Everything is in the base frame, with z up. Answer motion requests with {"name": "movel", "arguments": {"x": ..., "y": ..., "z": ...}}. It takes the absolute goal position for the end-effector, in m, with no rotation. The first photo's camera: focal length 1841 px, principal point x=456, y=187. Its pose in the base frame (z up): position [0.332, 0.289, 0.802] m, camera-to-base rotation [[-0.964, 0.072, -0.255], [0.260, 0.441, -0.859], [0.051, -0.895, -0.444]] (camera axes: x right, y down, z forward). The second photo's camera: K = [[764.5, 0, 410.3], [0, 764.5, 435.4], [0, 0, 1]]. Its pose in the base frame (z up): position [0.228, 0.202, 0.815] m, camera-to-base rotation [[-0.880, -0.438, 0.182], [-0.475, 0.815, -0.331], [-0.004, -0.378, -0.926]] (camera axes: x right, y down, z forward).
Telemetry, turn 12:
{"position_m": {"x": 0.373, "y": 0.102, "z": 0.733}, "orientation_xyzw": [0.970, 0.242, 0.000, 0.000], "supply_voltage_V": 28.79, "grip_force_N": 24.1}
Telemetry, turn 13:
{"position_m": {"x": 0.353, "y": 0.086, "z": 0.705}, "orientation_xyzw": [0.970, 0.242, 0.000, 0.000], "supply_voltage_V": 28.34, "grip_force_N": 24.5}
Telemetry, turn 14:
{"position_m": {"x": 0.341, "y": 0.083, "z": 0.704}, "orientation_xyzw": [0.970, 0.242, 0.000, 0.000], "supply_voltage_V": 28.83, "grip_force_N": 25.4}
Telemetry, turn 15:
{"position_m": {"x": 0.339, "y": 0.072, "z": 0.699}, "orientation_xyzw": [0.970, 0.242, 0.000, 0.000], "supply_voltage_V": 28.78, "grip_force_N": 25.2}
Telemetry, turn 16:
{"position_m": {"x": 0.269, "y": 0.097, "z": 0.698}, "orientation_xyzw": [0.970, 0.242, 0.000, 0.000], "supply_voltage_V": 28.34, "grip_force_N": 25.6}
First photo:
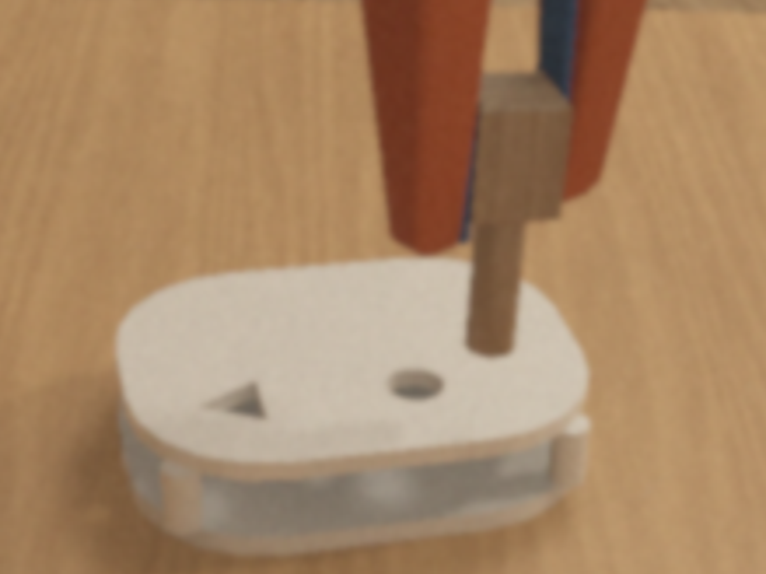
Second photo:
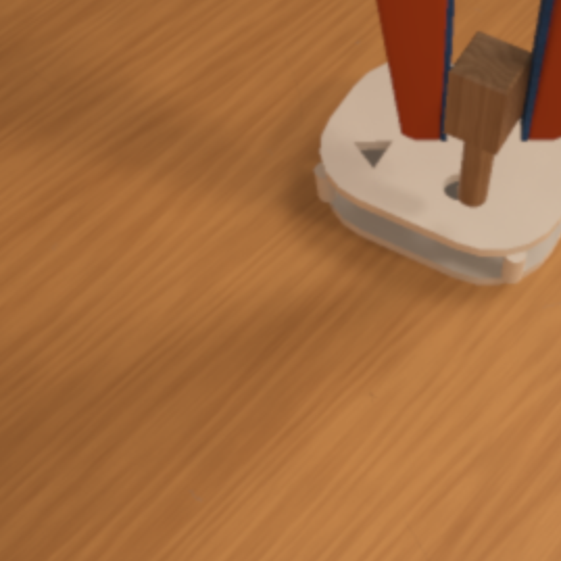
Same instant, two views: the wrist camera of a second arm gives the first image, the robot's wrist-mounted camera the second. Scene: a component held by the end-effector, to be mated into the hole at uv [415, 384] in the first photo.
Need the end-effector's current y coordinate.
0.097 m
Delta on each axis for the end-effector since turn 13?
{"x": -0.084, "y": 0.011, "z": -0.007}
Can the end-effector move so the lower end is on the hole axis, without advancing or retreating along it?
{"name": "movel", "arguments": {"x": 0.276, "y": 0.088, "z": 0.698}}
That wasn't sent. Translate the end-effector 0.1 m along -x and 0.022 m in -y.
{"name": "movel", "arguments": {"x": 0.169, "y": 0.075, "z": 0.698}}
